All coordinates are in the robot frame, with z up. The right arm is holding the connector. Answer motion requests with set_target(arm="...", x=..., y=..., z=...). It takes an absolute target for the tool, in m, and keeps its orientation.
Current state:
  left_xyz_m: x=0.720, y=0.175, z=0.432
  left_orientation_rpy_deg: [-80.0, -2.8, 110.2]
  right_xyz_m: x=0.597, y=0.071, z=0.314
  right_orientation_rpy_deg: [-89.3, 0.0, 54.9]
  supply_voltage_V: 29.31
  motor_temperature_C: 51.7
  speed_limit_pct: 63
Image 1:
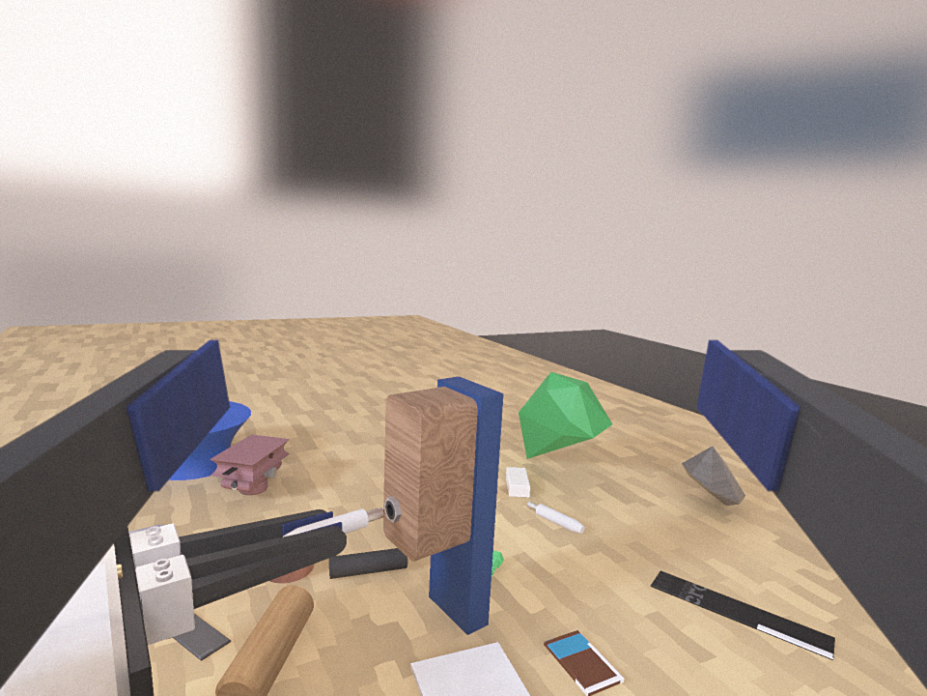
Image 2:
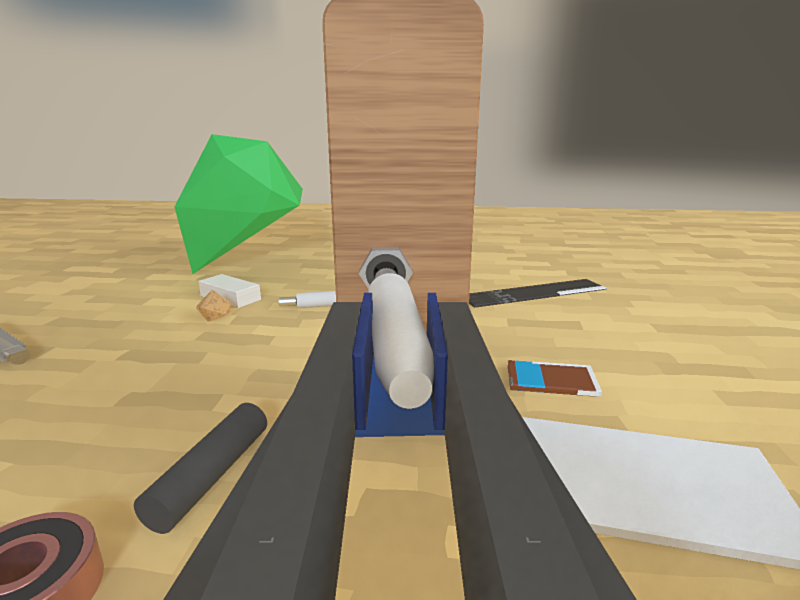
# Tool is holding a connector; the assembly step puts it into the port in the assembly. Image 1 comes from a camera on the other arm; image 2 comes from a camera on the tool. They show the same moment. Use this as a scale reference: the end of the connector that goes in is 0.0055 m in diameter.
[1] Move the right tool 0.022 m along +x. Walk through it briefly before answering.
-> Now at x=0.597, y=0.071, z=0.314
Move by x=0.022, y=0.000, z=0.000
x: 0.597 + 0.022 = 0.619
y: 0.071 + 0.000 = 0.071
z: 0.314 + 0.000 = 0.314
Answer: set_target(arm="right", x=0.619, y=0.071, z=0.314)
